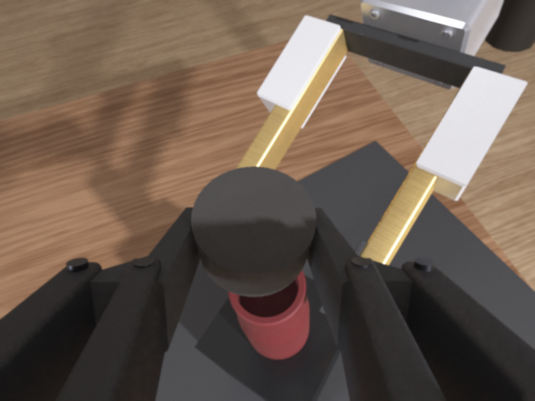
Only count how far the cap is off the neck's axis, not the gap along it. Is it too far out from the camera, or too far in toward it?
Too far out from the camera, 2 mm.
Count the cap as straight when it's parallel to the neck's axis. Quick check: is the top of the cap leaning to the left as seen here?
No.
